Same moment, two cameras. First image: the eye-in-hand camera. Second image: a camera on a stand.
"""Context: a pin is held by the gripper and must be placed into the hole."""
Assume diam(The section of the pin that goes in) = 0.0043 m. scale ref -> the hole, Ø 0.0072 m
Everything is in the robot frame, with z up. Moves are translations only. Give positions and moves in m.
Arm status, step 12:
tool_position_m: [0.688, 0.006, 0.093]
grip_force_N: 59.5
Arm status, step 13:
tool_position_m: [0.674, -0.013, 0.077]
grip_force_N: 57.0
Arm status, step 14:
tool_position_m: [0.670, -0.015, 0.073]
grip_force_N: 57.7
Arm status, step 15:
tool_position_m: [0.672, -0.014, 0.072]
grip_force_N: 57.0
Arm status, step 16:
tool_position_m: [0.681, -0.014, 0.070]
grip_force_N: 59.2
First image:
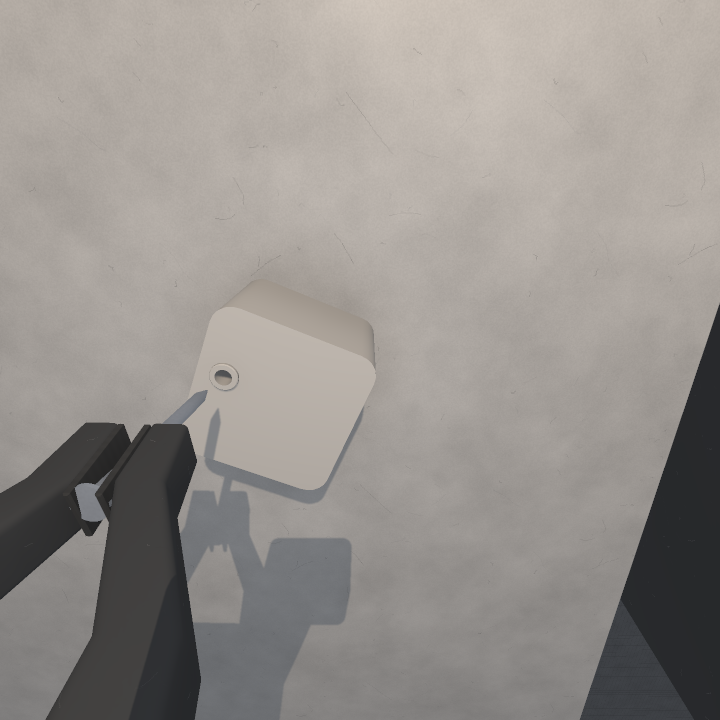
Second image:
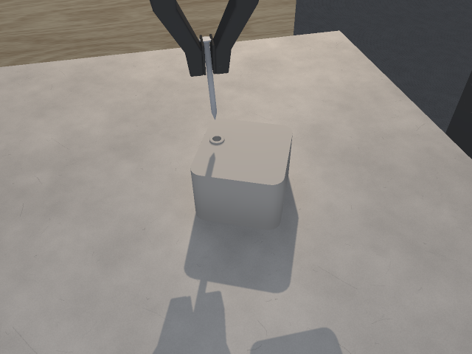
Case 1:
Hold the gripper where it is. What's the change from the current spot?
[0.000, 0.000, 0.000]

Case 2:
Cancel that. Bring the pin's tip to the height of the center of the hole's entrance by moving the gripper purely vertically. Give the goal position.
[0.681, -0.014, 0.054]
